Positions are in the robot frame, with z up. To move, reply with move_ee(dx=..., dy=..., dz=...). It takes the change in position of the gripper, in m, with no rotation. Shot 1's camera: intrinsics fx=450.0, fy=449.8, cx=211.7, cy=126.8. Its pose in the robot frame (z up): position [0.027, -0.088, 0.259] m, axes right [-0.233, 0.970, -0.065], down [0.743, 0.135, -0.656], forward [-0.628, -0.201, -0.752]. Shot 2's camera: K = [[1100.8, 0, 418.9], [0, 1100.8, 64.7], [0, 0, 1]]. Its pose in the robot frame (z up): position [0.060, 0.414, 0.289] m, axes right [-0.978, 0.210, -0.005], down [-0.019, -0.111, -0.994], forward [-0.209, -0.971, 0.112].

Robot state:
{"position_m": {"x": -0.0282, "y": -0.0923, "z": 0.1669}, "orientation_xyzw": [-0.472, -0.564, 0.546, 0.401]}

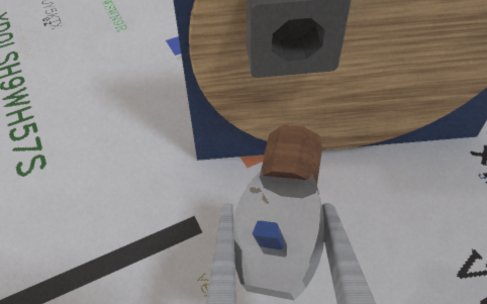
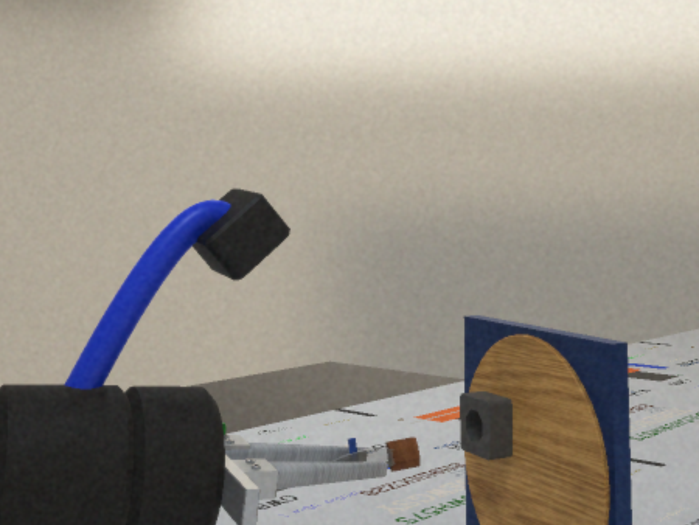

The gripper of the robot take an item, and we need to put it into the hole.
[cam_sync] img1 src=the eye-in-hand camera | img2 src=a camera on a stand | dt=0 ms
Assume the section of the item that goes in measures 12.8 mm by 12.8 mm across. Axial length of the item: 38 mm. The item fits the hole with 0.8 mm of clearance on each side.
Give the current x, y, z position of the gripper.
{"x": -0.0282, "y": -0.0923, "z": 0.1669}
